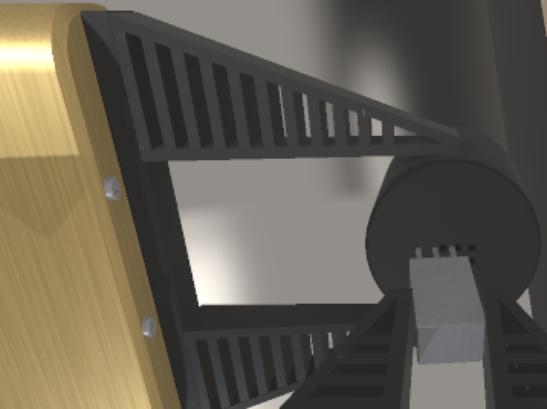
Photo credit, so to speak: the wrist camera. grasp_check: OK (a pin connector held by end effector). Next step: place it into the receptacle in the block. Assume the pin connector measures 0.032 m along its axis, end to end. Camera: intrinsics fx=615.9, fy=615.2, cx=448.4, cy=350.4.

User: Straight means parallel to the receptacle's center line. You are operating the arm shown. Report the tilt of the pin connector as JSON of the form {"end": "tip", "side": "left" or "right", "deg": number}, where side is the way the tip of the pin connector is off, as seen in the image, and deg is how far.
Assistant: {"end": "tip", "side": "left", "deg": 5.8}
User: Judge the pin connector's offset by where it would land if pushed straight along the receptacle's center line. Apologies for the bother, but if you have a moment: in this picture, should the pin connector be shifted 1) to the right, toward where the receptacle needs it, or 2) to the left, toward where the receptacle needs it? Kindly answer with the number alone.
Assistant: 1
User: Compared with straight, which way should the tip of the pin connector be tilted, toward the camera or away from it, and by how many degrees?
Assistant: Away from the camera, 7.0°
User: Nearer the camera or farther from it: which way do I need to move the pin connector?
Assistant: Farther from it.
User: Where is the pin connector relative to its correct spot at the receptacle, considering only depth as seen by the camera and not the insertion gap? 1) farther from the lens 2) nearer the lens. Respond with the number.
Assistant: 2
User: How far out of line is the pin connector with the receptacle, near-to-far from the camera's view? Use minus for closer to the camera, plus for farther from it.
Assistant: -7.3 mm
